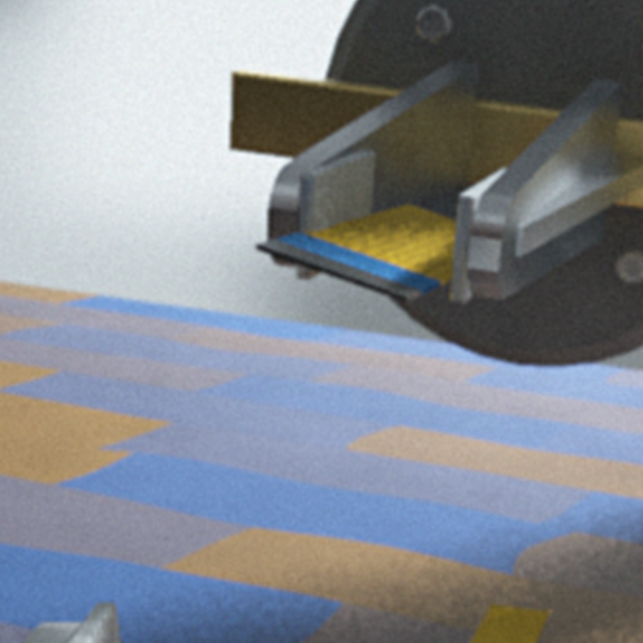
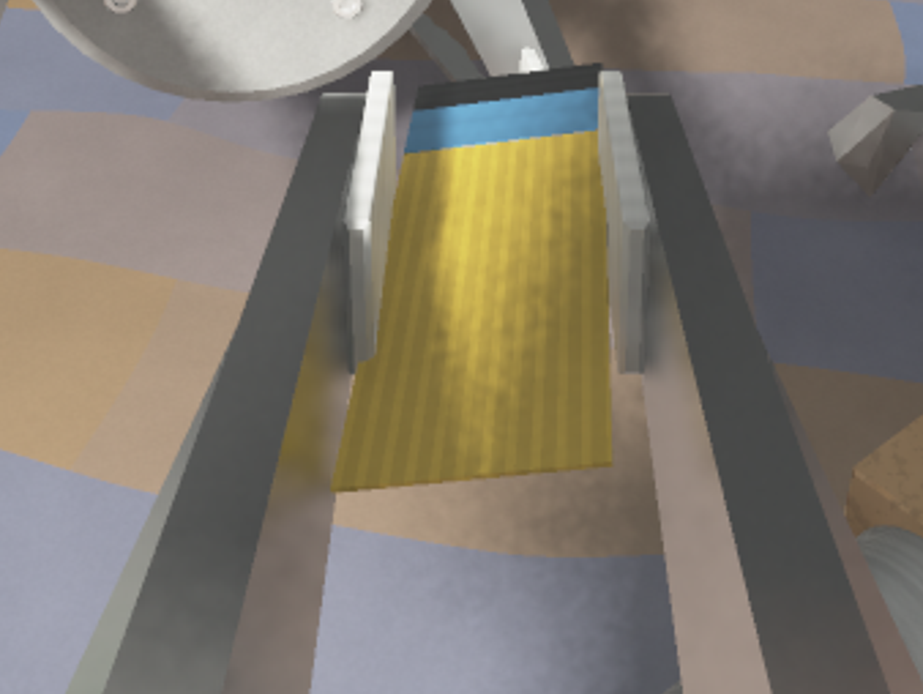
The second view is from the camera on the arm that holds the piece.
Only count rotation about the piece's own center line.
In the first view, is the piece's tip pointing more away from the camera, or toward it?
toward

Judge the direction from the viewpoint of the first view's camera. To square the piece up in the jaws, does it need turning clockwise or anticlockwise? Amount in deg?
10° anticlockwise
